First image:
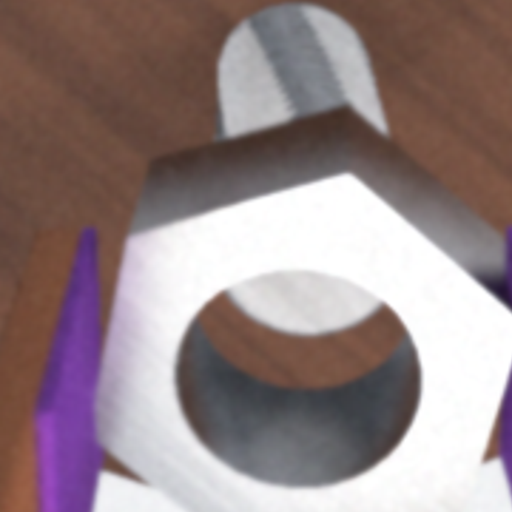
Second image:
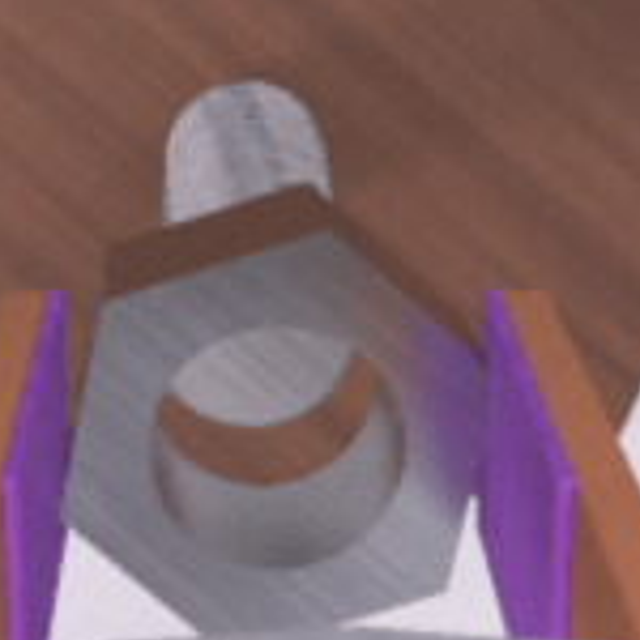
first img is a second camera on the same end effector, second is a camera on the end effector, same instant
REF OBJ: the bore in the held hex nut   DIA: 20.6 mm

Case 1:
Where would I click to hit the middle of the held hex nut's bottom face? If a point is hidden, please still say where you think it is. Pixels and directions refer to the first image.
[303, 288]
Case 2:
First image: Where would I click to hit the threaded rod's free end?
[308, 245]
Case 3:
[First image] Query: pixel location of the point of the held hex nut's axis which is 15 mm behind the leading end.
[299, 368]
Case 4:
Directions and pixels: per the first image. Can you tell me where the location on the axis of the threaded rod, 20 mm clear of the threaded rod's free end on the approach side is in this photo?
[315, 330]
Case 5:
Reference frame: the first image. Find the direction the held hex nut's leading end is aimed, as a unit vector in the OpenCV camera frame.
[0.11, -0.32, 0.94]
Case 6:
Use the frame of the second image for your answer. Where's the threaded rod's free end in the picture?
[251, 335]
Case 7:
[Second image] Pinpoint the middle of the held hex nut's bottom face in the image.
[262, 377]
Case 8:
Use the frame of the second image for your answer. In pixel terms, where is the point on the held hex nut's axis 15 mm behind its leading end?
[275, 440]
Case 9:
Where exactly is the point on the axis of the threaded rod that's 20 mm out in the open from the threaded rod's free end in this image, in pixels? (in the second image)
[255, 425]
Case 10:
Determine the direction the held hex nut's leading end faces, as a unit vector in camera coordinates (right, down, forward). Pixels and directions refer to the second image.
[0.01, -0.19, 0.98]
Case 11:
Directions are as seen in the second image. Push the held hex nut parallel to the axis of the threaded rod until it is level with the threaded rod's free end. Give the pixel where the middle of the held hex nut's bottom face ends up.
[260, 334]
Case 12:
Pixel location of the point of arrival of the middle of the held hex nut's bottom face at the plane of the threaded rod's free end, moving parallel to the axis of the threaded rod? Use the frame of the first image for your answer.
[300, 247]
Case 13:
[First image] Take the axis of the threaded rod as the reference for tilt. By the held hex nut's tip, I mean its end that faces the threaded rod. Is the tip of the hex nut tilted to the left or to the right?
The tip is tilted to the right.
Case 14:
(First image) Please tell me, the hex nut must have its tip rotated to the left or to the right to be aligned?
To the left.
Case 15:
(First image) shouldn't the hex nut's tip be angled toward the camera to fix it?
no
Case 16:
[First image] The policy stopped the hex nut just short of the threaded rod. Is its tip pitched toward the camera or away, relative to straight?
Its tip is pitched toward the camera.
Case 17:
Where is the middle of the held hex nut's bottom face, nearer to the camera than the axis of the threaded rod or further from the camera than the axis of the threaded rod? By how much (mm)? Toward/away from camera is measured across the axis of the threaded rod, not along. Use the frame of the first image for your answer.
further, 0.1 mm
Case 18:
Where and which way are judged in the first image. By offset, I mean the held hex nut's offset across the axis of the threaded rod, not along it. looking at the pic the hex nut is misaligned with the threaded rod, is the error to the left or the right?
to the left
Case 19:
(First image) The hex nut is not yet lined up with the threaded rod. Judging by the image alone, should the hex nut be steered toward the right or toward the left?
Toward the right
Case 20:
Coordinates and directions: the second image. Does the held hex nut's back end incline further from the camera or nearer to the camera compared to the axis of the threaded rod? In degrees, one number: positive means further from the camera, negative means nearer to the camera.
-3
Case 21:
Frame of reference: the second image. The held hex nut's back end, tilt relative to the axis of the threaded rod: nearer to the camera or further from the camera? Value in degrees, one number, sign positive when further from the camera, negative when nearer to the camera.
-3
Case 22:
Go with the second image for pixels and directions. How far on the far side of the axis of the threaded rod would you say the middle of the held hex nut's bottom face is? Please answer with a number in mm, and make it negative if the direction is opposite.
-0.1
